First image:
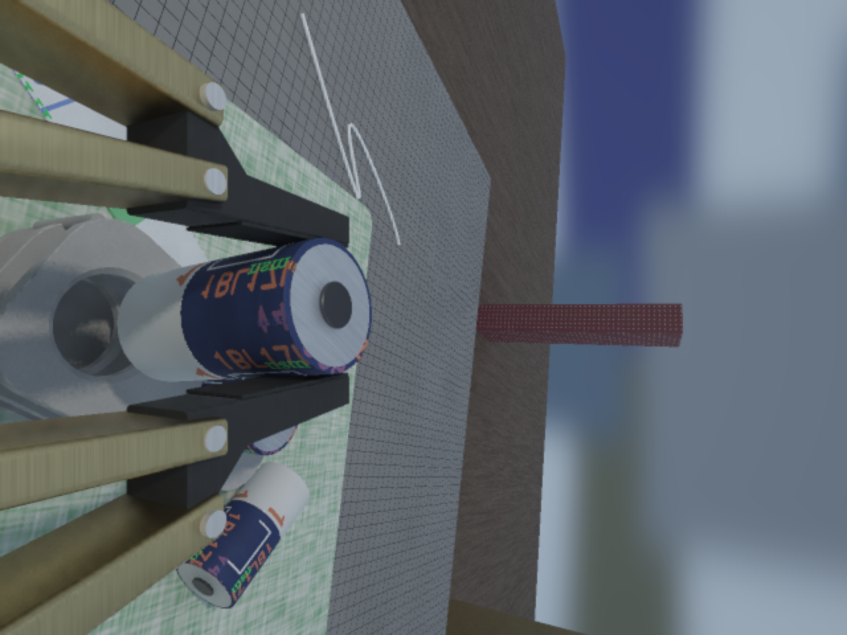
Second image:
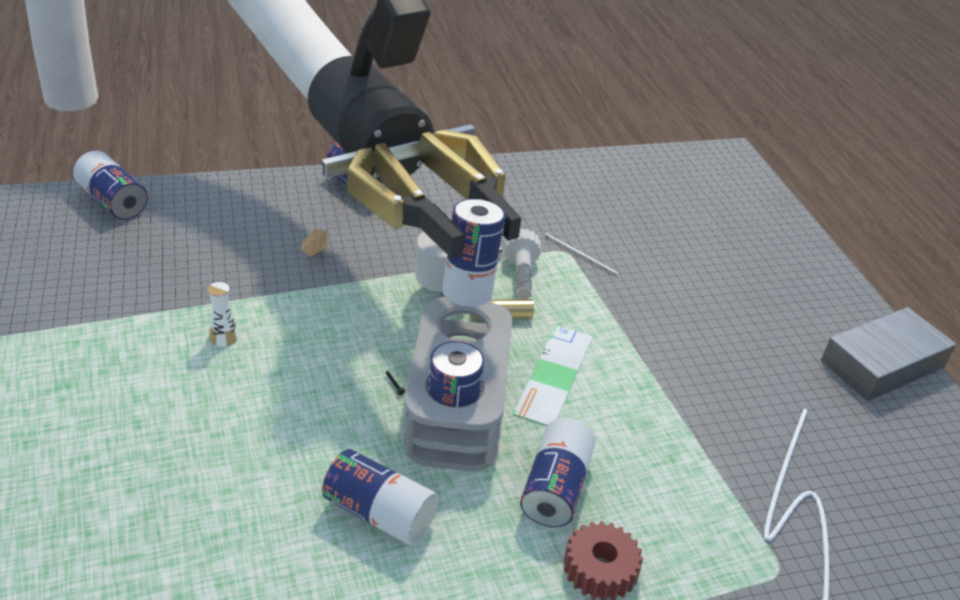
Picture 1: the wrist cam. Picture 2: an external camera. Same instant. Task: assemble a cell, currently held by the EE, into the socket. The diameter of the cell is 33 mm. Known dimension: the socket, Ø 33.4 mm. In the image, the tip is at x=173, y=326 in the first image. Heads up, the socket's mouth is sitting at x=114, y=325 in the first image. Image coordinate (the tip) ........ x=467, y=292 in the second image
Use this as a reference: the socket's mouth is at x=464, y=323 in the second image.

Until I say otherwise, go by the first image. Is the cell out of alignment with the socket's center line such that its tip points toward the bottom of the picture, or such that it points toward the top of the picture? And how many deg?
6 degrees down
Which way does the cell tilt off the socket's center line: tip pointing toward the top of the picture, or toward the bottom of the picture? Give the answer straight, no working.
down
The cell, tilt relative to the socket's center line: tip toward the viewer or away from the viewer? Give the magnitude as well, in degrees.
4 degrees away
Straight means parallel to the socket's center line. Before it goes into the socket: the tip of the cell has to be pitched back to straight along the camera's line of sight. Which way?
Toward the lens
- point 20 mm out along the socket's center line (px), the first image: x=156, y=326
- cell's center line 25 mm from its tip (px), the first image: x=230, y=318
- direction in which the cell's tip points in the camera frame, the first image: [-0.88, 0.10, 0.46]
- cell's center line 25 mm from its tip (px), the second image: x=472, y=260
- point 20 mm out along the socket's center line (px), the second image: x=466, y=301
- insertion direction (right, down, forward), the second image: [-0.08, 0.77, 0.64]
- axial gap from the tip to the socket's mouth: 27.3 mm
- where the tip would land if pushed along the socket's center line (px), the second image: x=464, y=323
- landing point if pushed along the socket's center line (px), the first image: x=114, y=325
